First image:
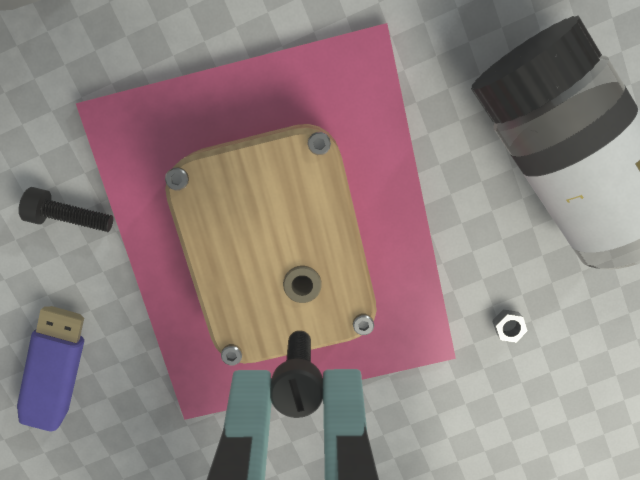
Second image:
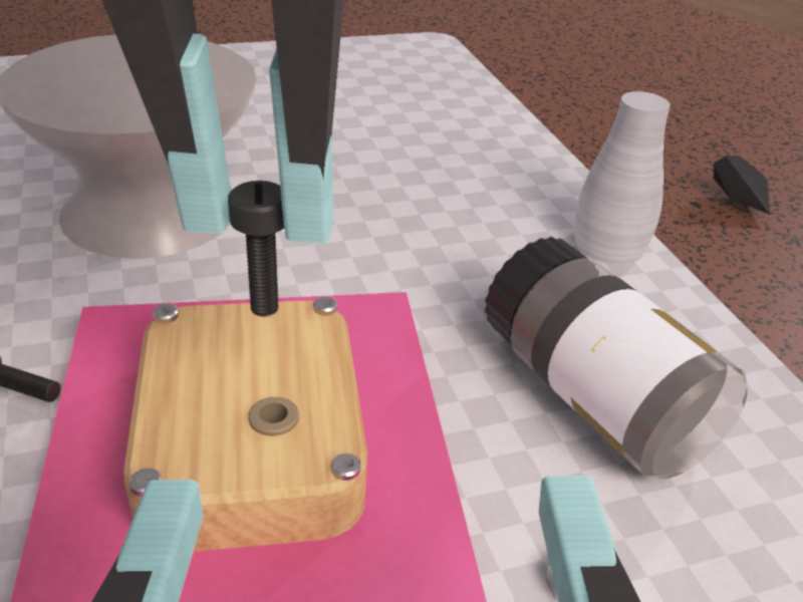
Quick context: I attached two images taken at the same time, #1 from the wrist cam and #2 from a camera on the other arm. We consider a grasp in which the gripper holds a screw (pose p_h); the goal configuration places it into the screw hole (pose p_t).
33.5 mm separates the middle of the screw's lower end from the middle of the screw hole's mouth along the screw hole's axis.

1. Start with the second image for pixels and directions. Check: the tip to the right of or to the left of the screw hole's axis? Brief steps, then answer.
Tip at (264, 308), screw hole at (273, 412)
Gap along the axis ≈ 33.5 mm
Pushed straight in, it lands at (270, 422)
Its miss has a component of 3.2 px left
Scale that way ≈ 4.34 px/mm
Offset = 3.2 / 4.34 = 0.7 mm
Answer: Left
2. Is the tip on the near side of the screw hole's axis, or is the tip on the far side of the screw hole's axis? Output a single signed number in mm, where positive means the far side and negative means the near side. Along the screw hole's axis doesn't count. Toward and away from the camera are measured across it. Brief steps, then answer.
The second image: tip at (264, 308), screw hole at (273, 412)
The first image: tip at (299, 340), screw hole at (302, 285)
Let g be the gap along the axis, d the offset away from the second image's camera, and s the offset to the right in the second image
s ≈ -0.7 mm
In the second image it looks 21.5 mm out along the axis: 0.7 g + 0.71 d = 21.5
In the first image it looks 14.0 mm out along the axis: 0.33 g - 0.9 d - 0.29 s = 14.0
Solving: g = 33.7 mm, d = -3.0 mm
Answer: -3.0
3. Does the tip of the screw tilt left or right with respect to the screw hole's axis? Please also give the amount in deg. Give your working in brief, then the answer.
Tip at (264, 308)
20 mm back along its center line: (260, 227)
If it were straight, that would be at (260, 227)
The difference has a component of 0.0 px left
At about 5.27 px/mm, that's 0.0 / 5.27 = 0.0 mm
Its back end leans asin(0.0 / 20) = 0° that way
Answer: 0°
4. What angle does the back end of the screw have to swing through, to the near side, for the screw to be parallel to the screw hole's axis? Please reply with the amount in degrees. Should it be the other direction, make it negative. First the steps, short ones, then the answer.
Tip at (264, 308)
20 mm back along its center line: (260, 227)
If it were straight, that would be at (260, 227)
The difference has a component of 0.0 px to the far side
At about 2.8 px/mm, that's 0.0 / 2.8 = 0.0 mm
Its back end leans asin(0.0 / 20) = 0° that way
Answer: 0
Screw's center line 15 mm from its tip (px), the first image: (298, 368)
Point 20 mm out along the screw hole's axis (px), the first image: (300, 309)
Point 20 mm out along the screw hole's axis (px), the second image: (270, 348)
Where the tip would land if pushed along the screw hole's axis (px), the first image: (302, 294)
